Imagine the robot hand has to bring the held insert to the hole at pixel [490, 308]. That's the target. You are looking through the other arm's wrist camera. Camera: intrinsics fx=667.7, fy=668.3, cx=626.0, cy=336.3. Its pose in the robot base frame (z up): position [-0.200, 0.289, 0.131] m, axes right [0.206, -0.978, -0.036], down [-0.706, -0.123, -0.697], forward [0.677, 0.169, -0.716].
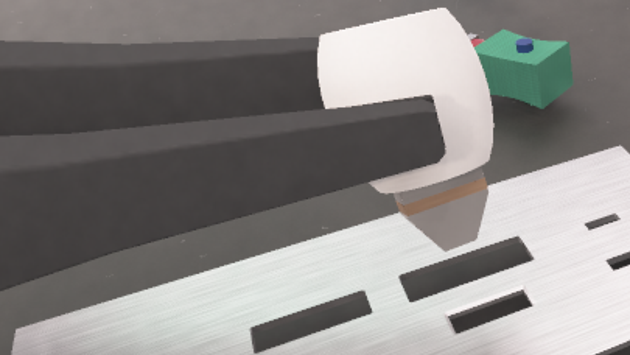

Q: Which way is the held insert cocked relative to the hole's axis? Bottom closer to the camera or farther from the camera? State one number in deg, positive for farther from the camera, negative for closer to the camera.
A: -18

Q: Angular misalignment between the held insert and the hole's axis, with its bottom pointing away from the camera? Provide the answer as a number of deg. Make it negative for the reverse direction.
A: -18

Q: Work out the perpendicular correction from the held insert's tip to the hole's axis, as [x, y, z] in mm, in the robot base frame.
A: [-3.4, -5.8, 0.0]

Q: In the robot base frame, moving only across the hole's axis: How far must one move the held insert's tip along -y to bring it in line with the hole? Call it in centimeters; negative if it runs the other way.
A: +0.58

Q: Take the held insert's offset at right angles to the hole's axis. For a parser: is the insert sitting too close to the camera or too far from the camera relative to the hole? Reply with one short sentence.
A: It is too far from the camera.

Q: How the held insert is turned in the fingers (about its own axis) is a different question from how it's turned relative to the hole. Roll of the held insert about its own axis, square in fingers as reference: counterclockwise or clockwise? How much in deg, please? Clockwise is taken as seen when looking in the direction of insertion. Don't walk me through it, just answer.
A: 21° counterclockwise

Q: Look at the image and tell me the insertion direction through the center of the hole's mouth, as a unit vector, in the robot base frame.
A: [0.00, 0.00, -1.00]

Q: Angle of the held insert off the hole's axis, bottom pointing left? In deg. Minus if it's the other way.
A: -3

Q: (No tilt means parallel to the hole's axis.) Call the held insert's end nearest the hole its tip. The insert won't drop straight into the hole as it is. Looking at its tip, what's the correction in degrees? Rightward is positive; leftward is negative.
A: -3°

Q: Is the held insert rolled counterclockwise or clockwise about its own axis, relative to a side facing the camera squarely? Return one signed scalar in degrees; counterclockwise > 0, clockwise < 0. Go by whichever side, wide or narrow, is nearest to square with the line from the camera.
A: +15

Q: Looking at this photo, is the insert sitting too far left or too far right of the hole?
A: It's sitting too far left.

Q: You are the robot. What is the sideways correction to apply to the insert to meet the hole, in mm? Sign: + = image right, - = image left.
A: +3.3 mm

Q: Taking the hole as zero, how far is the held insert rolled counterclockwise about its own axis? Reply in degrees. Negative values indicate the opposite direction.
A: +7

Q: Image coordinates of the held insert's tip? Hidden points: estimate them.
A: (459, 244)

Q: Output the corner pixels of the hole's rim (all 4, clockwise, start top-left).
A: (446, 313), (522, 286), (533, 303), (455, 332)

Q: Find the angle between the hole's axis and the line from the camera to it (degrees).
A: 48

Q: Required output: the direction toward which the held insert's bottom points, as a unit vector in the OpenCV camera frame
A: [0.19, 0.85, 0.49]

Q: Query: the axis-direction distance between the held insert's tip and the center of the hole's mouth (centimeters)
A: 1.69

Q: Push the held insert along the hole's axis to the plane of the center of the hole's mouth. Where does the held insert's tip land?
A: (473, 297)
